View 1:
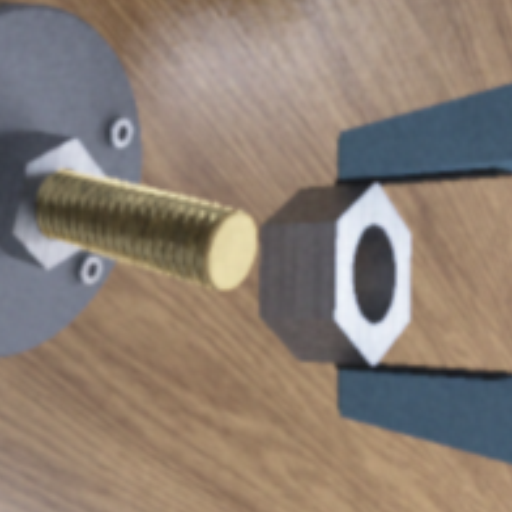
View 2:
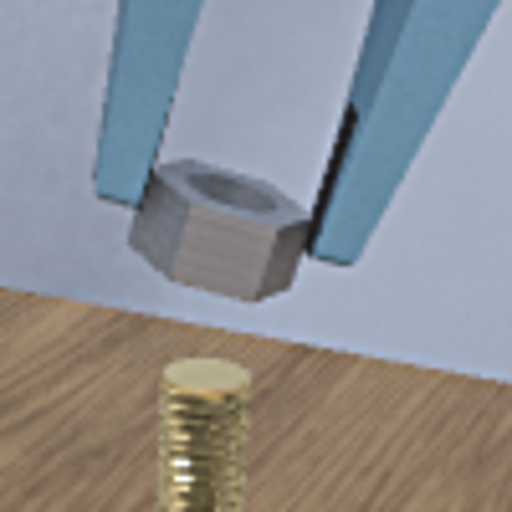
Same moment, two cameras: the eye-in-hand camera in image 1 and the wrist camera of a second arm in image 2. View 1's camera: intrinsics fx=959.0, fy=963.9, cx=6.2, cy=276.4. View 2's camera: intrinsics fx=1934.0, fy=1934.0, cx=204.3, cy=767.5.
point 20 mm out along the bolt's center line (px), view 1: (365, 288)
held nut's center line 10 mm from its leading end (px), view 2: (231, 194)
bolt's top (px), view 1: (233, 251)
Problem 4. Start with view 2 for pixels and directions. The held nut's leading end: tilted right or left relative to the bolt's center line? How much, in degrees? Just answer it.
14° left
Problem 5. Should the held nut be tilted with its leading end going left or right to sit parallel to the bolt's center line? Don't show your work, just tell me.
right
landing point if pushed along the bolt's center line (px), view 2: (203, 361)
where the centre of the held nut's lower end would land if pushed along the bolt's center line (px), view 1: (216, 251)
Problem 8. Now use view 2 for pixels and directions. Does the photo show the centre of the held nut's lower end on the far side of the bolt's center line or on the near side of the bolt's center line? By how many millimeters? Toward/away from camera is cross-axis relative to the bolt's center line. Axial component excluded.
4.1 mm to the far side
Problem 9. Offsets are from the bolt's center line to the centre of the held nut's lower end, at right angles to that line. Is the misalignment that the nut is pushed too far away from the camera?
Yes
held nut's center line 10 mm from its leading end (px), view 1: (373, 274)
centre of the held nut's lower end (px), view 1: (297, 274)
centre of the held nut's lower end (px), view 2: (208, 267)
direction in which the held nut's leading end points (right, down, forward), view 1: [-0.70, 0.00, 0.72]
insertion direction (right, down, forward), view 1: [-0.66, -0.25, 0.71]
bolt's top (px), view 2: (206, 373)
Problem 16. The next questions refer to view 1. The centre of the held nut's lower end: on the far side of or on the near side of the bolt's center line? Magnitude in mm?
4.1 mm to the near side
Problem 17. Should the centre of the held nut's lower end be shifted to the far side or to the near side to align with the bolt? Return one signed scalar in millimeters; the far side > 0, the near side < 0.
4.1
